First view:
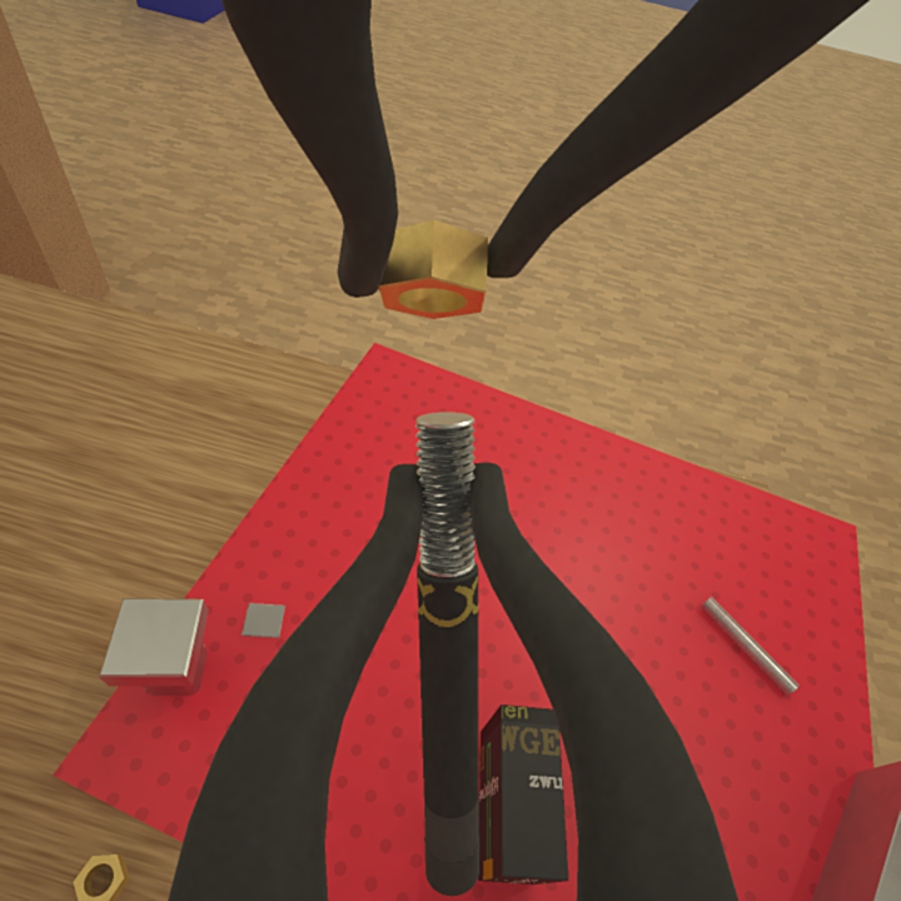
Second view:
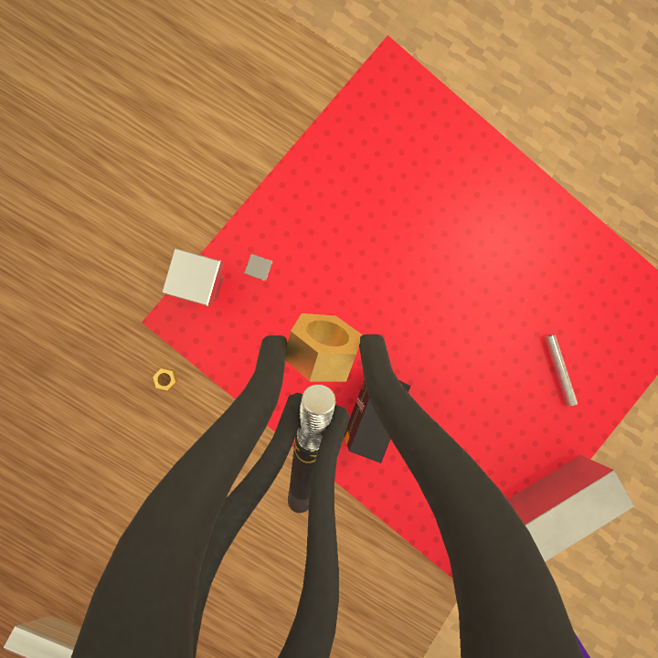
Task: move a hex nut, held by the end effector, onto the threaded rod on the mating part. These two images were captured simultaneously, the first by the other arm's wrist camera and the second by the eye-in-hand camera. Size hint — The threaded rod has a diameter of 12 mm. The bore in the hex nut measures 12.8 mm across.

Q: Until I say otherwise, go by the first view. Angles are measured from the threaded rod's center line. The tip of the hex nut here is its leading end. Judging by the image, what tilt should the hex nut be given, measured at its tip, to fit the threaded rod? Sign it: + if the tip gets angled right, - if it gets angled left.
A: 3°
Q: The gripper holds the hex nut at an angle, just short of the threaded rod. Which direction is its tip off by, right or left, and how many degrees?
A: Left, 3 degrees
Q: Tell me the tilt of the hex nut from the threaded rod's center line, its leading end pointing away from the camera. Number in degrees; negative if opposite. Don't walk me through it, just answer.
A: -21
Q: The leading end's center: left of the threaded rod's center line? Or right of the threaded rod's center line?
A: Left
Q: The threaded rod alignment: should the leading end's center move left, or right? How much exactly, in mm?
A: Right, 2.0 mm
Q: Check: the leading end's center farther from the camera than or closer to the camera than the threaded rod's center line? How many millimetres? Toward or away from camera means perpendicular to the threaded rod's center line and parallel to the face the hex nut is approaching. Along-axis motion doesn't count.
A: Closer, 0.2 mm
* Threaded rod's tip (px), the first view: [445, 418]
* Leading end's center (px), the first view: [432, 301]
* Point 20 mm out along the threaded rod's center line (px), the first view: [443, 314]
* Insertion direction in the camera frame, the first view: [0.01, 0.96, 0.27]
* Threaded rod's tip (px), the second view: [318, 398]
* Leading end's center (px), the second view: [319, 360]
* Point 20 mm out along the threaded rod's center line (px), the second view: [324, 366]
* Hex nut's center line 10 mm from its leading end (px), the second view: [327, 333]
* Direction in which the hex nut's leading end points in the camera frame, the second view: [-0.26, 0.82, 0.51]
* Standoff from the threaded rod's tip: 22.5 mm
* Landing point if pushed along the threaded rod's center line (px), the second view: [313, 397]
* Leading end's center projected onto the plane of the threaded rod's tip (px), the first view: [434, 418]
